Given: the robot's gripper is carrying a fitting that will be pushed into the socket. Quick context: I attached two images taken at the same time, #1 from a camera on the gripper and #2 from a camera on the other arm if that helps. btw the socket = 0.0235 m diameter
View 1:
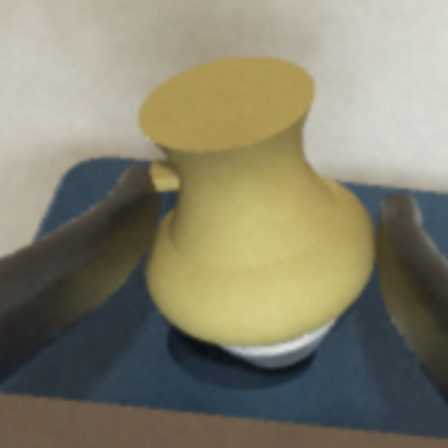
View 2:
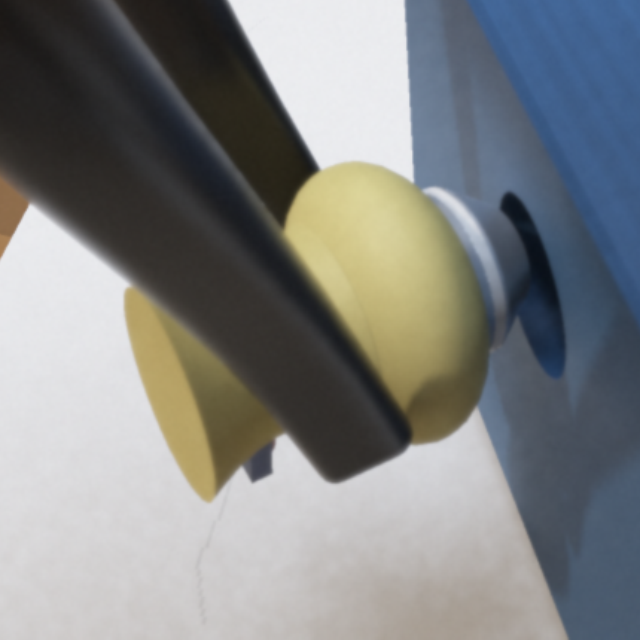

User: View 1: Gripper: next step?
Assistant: Swing the fitting's tail end 14.4° to the right and 5.7° further from the camera, pivoting on its tip. Shift the fitting 5.9 mm to the left. Then push it straight in.

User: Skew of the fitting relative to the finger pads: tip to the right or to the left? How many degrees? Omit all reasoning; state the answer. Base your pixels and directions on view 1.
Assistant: right, 14.3°
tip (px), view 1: (279, 338)
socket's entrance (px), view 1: (241, 343)
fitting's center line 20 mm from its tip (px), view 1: (257, 236)
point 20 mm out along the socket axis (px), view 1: (251, 234)
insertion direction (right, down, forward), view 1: [-0.11, 0.87, 0.48]
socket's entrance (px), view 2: (530, 284)
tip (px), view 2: (500, 252)
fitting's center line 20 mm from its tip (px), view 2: (359, 312)
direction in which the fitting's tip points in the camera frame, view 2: [0.82, -0.29, 0.48]
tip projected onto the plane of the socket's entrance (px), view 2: (514, 248)
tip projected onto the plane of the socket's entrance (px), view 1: (278, 348)
